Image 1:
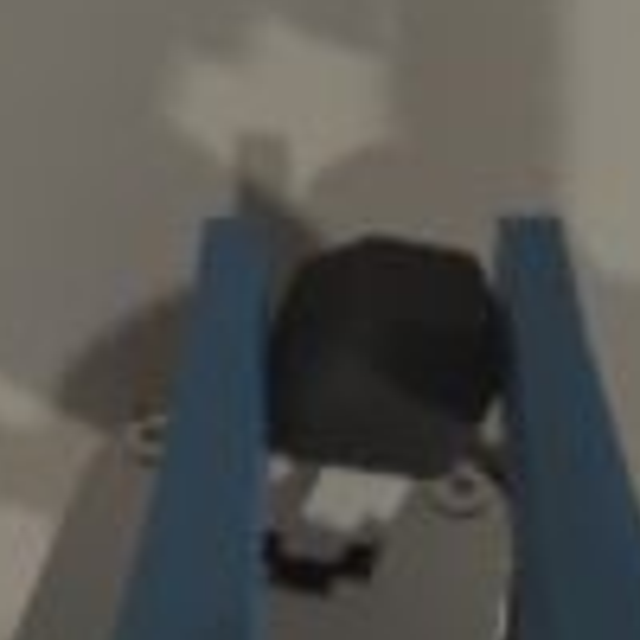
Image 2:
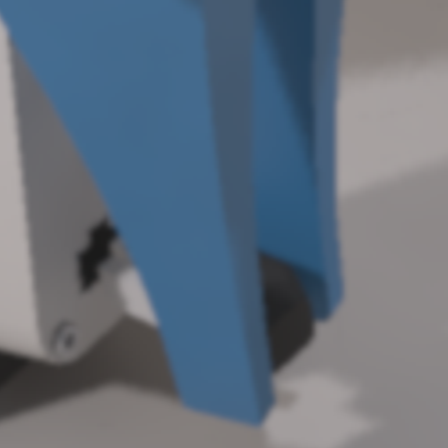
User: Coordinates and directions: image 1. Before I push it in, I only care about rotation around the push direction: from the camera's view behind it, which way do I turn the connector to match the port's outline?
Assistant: Clockwise

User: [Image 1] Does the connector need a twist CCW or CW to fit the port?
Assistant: It needs a 12° twist CW.

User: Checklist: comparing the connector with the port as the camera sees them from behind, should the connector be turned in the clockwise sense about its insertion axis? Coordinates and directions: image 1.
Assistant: Yes

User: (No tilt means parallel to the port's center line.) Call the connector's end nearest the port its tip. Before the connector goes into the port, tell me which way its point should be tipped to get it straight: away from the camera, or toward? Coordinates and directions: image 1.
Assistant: Toward

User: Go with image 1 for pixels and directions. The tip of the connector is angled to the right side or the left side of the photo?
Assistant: It is angled to the left side.

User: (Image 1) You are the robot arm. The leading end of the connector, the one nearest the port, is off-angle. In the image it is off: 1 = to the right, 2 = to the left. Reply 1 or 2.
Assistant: 2

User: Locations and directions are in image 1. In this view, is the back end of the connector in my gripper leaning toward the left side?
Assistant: No
